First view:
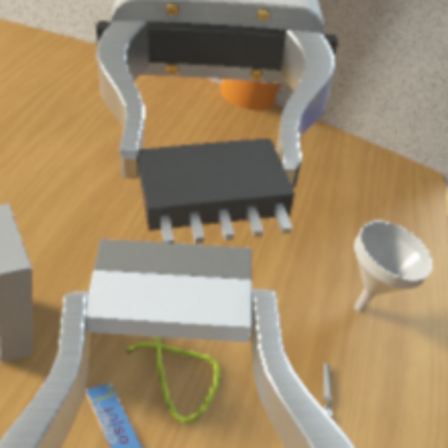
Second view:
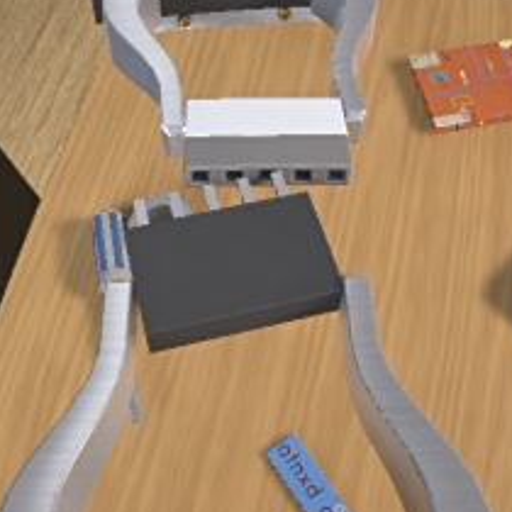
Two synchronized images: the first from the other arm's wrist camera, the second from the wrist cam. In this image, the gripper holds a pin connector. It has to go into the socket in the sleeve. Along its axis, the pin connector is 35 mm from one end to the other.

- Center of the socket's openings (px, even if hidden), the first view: x=175, y=251
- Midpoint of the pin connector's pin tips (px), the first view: x=229, y=237
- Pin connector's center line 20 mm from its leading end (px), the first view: x=214, y=187
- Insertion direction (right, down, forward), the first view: [-0.06, 0.83, -0.56]
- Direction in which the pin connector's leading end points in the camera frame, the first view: [0.16, 0.79, -0.59]
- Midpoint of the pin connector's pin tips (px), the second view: x=207, y=188
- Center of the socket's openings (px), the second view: x=268, y=176
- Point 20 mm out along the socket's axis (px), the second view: x=271, y=244
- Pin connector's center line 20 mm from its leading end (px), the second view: x=228, y=259
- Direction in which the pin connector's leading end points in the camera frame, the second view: [-0.25, -0.85, 0.47]
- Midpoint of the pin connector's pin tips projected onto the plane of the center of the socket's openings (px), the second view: x=208, y=173
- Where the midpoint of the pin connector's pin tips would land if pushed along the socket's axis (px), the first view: x=229, y=251
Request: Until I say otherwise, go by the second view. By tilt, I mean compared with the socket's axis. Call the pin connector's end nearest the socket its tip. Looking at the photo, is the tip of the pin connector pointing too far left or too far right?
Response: It's pointing too far left.
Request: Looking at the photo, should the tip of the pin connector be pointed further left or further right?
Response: It should be pointed further right.
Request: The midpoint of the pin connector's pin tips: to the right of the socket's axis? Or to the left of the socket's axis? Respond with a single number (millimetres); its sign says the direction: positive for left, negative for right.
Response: 13.9
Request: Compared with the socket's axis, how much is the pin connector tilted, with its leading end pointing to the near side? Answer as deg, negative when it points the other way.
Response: 3
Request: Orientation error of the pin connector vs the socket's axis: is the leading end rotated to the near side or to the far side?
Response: Near side
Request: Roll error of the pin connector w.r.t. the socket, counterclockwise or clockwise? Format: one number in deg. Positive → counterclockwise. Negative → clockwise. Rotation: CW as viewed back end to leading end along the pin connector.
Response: 0
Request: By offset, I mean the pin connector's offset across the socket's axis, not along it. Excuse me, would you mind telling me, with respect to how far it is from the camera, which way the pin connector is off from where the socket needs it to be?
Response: Too near the camera
